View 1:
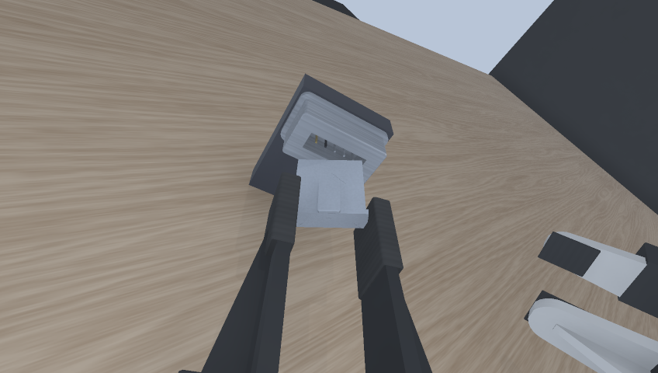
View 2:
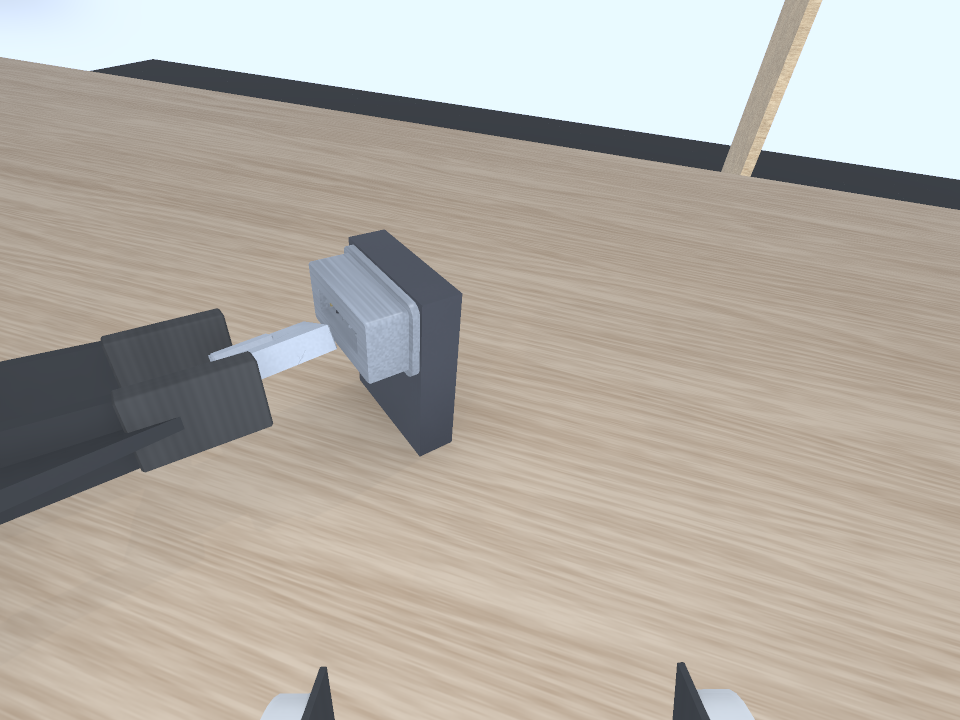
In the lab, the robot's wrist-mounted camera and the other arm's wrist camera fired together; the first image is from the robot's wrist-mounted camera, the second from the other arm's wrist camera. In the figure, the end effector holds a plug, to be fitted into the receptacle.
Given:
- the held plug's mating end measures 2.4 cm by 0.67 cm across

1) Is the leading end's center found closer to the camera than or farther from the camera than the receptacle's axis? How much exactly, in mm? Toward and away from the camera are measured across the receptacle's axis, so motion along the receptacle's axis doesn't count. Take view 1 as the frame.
2.2 mm farther

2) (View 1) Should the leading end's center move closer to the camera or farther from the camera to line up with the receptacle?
Closer

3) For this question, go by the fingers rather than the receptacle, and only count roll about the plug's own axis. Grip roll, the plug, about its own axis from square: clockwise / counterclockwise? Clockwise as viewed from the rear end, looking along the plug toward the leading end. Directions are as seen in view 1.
Counterclockwise

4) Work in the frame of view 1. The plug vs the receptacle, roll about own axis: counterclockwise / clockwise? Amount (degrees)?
29° counterclockwise

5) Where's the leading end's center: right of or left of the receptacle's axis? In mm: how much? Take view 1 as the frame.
1.9 mm left

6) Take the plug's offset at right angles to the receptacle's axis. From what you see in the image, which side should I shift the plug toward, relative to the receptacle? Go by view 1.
The right

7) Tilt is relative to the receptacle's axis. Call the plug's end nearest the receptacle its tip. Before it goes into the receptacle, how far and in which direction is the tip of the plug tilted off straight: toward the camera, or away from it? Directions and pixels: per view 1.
4° toward the camera

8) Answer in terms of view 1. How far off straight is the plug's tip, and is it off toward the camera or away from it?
4°, toward the camera
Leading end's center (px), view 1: [330, 166]
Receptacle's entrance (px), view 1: [334, 153]
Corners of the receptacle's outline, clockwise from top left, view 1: [311, 132], [366, 160], [356, 173], [302, 147]
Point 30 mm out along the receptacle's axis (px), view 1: [335, 205]
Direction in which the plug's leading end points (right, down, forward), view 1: [0.02, -0.69, 0.72]
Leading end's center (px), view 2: [320, 334]
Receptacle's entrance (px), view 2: [337, 321]
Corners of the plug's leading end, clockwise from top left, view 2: [304, 321], [328, 324], [337, 348], [312, 342]
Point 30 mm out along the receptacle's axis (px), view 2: [224, 354]
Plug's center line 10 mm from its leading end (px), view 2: [284, 347]
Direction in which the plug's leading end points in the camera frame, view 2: [0.81, -0.38, 0.45]
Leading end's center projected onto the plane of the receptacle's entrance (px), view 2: [337, 328]
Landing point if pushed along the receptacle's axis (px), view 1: [330, 158]
